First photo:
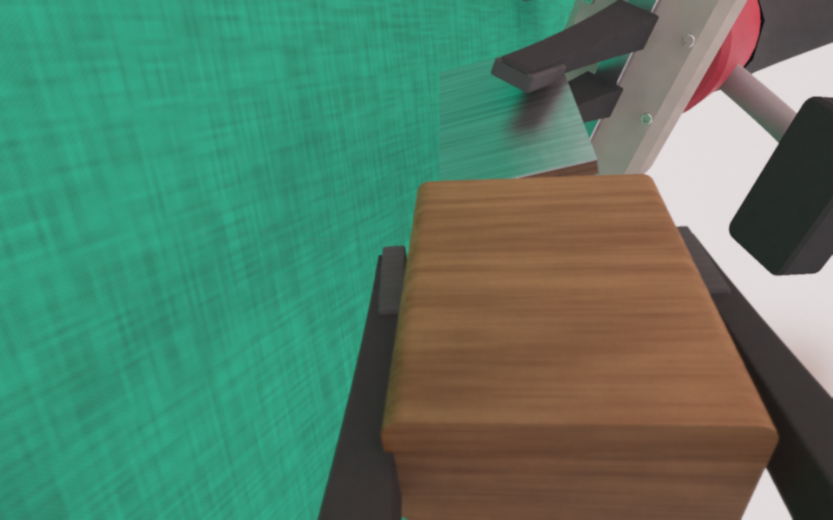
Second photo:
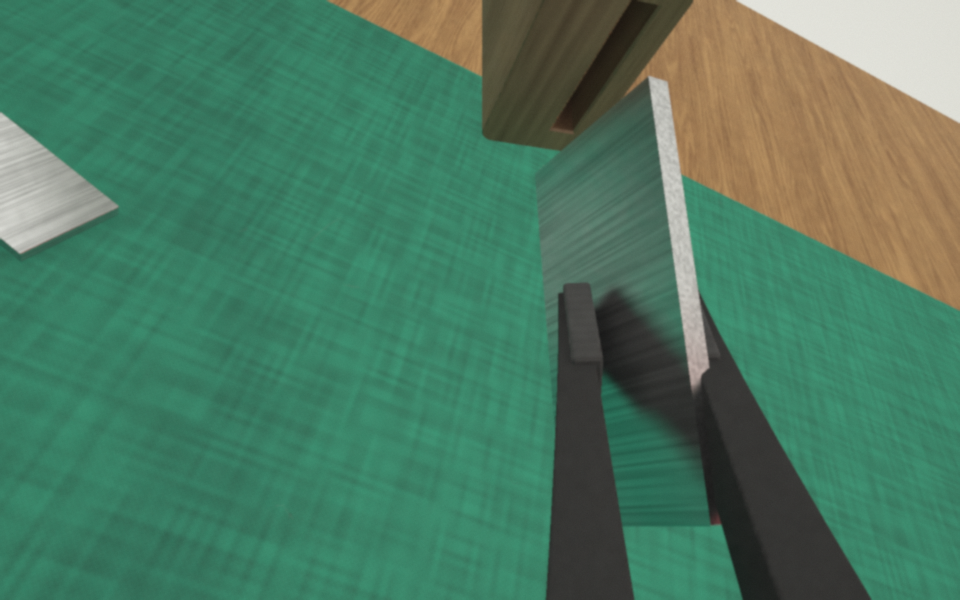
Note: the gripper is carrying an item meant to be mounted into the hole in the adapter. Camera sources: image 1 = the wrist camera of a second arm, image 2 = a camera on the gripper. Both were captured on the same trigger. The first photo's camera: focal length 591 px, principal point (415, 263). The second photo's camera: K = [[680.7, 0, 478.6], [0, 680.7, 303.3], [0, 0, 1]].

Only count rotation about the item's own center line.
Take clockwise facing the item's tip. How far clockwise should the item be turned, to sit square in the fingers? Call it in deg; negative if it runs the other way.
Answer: 31
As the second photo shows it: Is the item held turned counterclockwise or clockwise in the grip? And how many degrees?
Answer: 31 degrees clockwise
